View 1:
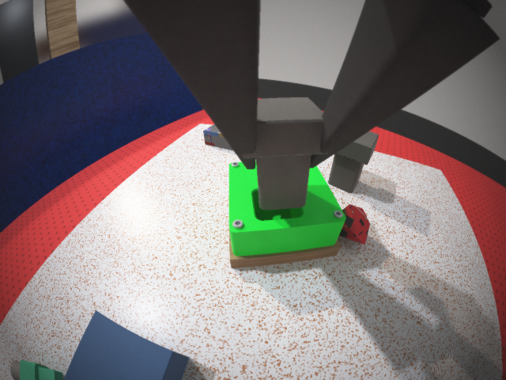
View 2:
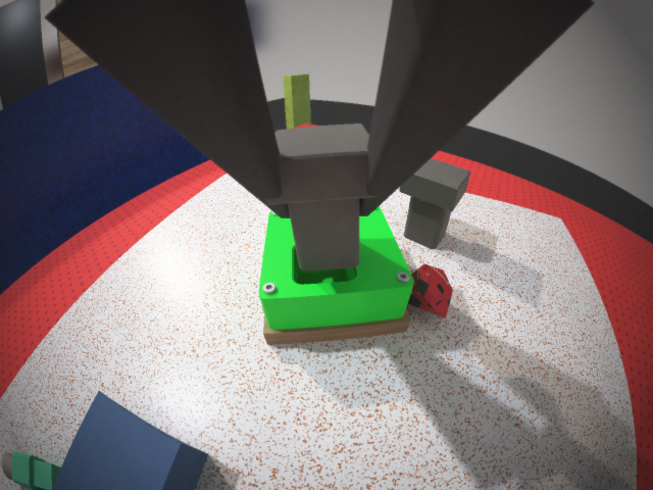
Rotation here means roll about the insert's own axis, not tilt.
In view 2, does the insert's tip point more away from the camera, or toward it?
away
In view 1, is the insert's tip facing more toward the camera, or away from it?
away
